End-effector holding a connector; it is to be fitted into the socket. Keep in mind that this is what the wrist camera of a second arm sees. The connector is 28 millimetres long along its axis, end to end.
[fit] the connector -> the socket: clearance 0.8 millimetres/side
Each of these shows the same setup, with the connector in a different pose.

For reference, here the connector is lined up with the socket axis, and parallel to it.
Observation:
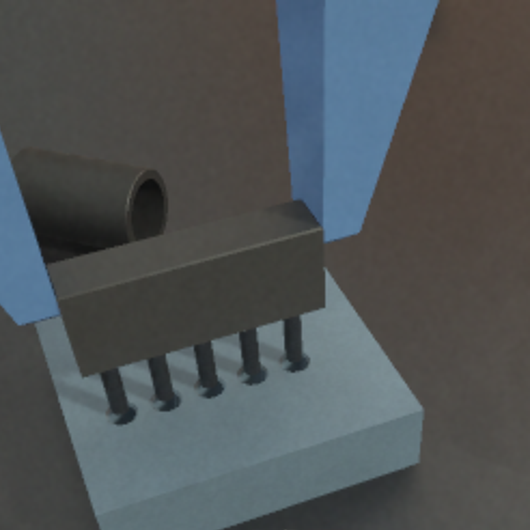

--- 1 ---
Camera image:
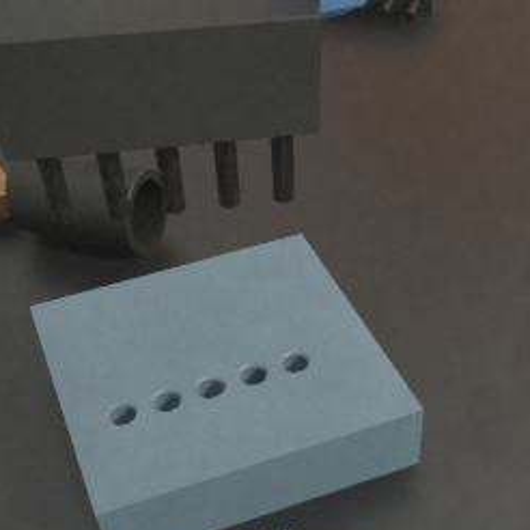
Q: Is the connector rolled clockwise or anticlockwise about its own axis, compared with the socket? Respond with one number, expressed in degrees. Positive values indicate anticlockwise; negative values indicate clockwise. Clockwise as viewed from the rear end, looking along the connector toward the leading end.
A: -13
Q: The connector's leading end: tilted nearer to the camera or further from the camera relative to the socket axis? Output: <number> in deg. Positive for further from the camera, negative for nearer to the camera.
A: +5
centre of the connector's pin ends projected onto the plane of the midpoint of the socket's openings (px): x=205, y=378

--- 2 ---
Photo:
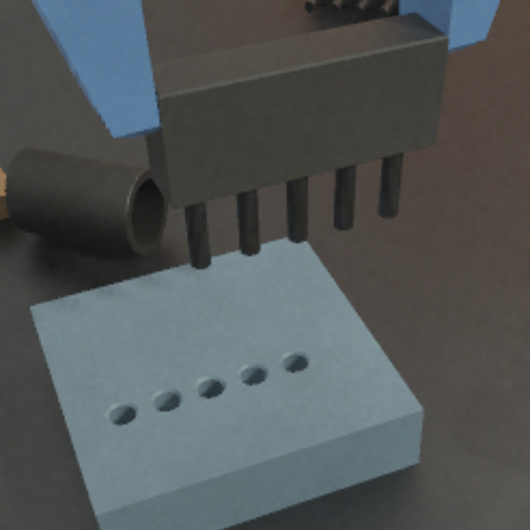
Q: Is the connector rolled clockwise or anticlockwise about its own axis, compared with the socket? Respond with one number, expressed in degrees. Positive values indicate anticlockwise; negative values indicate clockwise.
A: +3
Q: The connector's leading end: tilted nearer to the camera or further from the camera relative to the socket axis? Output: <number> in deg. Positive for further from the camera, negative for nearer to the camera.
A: -1
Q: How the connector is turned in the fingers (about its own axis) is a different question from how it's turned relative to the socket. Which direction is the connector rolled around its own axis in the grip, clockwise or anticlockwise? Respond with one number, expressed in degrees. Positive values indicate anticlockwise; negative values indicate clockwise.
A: 0
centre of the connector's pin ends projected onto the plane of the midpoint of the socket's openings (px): x=304, y=362

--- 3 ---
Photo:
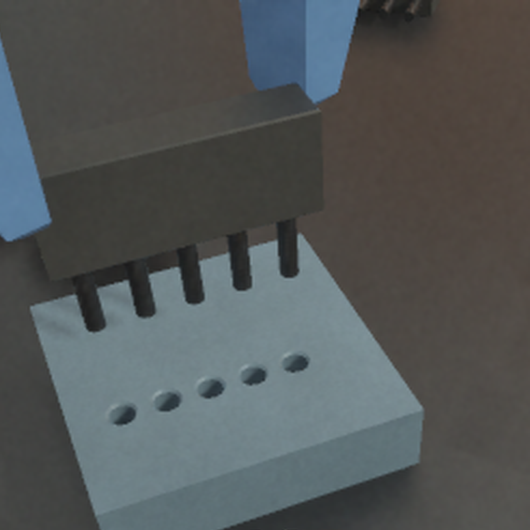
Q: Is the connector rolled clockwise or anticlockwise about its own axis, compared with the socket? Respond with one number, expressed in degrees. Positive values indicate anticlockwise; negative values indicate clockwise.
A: 0
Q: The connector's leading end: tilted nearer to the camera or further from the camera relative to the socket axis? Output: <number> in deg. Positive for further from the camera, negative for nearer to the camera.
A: 0
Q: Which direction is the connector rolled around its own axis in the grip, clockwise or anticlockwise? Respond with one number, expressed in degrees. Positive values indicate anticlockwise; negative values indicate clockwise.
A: -18
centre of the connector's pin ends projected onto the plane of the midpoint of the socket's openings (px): x=210, y=387

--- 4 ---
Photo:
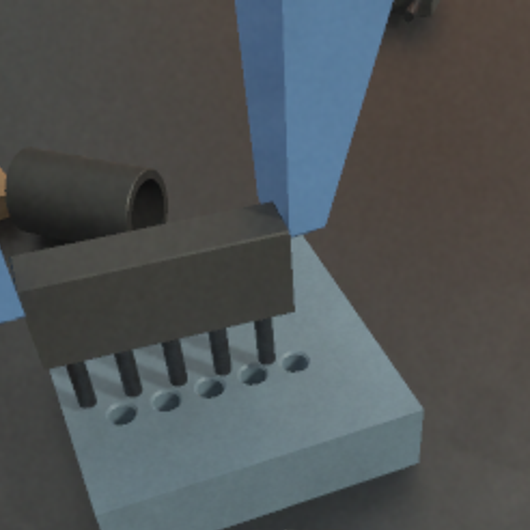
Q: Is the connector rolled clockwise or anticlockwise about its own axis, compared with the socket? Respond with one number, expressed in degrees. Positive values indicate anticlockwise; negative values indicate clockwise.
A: -4
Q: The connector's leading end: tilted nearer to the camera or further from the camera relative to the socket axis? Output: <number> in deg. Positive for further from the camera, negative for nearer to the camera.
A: 0
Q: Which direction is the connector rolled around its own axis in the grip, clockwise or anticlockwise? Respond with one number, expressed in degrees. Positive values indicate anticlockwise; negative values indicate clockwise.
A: -7
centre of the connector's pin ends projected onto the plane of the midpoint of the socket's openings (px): x=180, y=387
